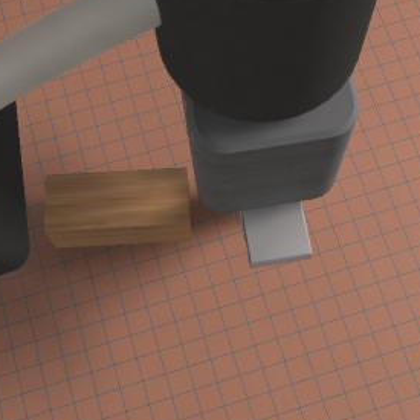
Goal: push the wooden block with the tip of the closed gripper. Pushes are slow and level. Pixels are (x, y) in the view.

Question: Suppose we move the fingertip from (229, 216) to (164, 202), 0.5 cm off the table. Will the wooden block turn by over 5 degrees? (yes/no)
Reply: yes
